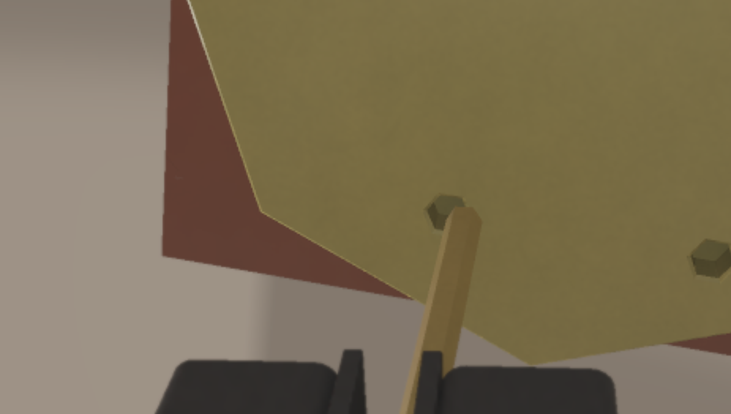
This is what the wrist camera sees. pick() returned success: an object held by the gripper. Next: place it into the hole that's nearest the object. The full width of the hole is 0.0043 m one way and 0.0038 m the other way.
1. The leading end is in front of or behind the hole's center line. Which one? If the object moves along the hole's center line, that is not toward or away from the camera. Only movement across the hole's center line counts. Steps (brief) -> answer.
Leading end at (464, 219), hole at (447, 215)
Gap along the axis ≈ 3.4 mm
Pushed straight in, it lands at (467, 204)
Its miss has a component of 14.5 px toward the viewer
Scale that way ≈ 9.28 px/mm
Offset = 14.5 / 9.28 = 1.6 mm
Answer: in front
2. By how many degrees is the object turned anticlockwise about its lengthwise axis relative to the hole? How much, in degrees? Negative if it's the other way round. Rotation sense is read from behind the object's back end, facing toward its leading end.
9
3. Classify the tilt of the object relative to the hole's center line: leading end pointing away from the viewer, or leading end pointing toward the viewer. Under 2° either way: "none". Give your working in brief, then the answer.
If it were straight, the object would be seen about 25° from end-on
It's seen about 33° from end-on
Its back end leans 33 - 25 = 8° away from the viewer, so its leading end points toward the viewer
Answer: toward
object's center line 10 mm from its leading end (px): (451, 278)
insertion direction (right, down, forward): [0.11, -0.45, 0.89]
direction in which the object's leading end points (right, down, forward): [0.14, -0.57, 0.81]
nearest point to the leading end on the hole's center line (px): (444, 230)
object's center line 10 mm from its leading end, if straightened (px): (455, 266)
